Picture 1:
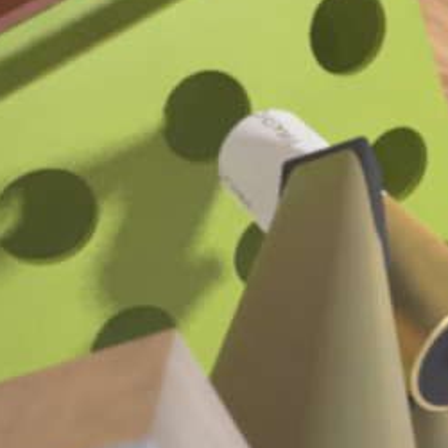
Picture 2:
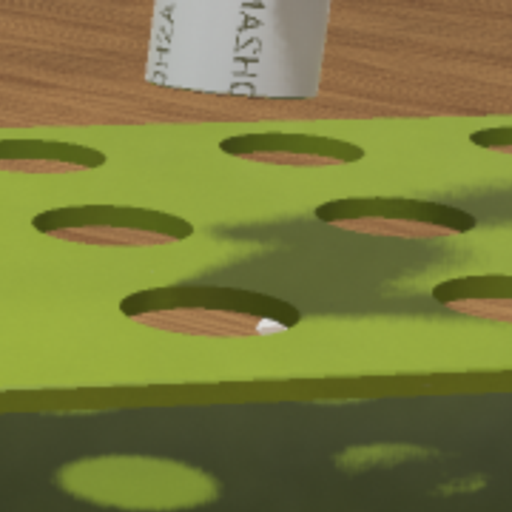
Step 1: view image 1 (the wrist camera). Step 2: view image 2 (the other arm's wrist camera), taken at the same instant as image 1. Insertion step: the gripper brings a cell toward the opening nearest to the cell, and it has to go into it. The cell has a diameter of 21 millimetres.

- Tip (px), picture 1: [264, 155]
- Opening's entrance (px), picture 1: [207, 118]
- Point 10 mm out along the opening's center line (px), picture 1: [226, 130]
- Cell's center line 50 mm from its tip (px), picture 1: [396, 284]
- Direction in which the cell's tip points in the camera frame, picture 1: [-0.51, -0.49, 0.71]
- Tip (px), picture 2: [230, 90]
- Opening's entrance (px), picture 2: [209, 310]
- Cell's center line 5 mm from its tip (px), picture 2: [235, 48]
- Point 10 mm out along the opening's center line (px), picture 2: [216, 233]
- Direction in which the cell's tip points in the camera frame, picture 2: [-0.08, 0.95, 0.29]
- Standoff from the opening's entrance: 28 mm
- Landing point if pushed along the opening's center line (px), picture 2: [210, 309]
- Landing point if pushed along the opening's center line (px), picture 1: [207, 120]
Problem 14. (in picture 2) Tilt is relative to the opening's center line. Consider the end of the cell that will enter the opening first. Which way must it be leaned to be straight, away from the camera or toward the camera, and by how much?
Away from the camera, 8°
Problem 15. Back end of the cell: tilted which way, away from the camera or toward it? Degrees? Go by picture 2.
Away from the camera, 8°
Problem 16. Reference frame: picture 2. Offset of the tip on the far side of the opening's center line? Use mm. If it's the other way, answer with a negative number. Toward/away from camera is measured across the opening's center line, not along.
0
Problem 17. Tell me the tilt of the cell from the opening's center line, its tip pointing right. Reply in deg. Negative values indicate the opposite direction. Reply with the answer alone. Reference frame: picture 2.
-2
